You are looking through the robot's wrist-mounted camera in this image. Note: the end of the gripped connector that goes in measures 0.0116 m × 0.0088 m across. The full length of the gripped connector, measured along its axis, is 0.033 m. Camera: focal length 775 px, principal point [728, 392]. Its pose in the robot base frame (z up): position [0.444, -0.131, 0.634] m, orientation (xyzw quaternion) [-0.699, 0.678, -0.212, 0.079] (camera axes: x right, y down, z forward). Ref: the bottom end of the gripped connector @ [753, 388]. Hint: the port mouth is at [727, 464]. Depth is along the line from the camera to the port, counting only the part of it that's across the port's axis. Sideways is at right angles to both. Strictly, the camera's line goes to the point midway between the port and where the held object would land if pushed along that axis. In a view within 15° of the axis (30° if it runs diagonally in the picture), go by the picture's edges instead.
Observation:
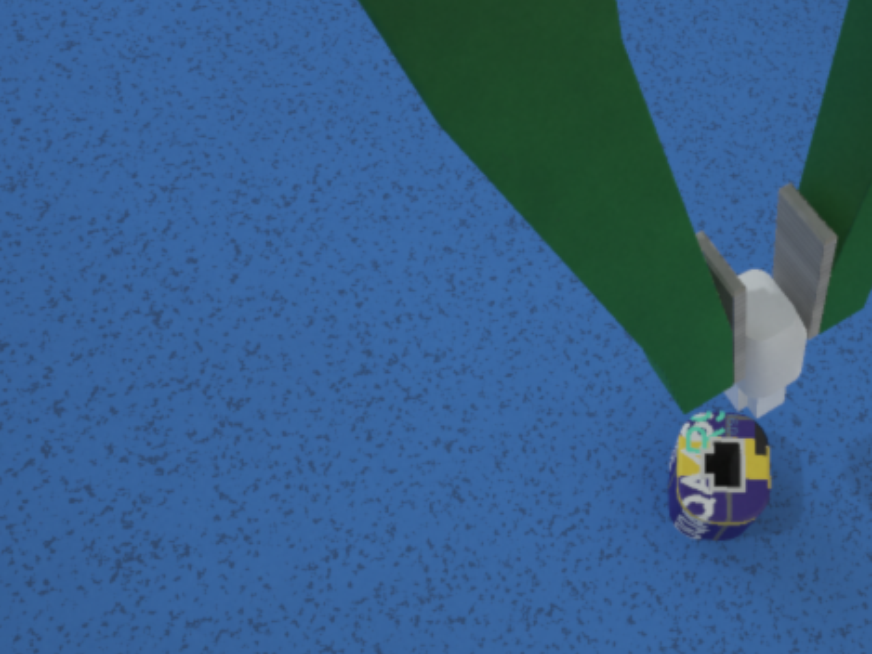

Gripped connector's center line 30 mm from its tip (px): [757, 314]
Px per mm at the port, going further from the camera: 3.7
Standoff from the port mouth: 44 mm
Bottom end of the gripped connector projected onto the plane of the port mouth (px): [715, 458]
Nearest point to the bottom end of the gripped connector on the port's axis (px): [768, 395]
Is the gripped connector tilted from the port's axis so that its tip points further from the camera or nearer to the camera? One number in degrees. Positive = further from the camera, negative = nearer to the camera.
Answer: 6
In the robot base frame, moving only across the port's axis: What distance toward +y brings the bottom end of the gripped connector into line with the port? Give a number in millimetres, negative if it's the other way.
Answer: -3
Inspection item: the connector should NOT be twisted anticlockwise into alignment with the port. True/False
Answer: True
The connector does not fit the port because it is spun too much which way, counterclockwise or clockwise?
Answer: counterclockwise
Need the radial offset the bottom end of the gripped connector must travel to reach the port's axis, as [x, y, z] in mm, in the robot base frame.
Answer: [-1.3, -2.9, 0.0]
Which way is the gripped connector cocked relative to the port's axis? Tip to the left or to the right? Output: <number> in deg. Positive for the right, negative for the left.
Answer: 10
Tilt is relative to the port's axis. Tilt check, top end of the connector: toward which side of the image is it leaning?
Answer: Left
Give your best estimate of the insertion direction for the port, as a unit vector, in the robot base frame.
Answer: [0.00, 0.00, -1.00]
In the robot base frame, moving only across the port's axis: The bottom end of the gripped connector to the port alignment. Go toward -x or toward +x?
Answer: -x
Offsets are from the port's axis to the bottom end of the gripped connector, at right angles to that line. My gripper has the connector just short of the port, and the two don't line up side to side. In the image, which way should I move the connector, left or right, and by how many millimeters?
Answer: Right, 3 mm
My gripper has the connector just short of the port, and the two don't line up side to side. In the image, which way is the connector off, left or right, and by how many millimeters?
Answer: Left, 3 mm
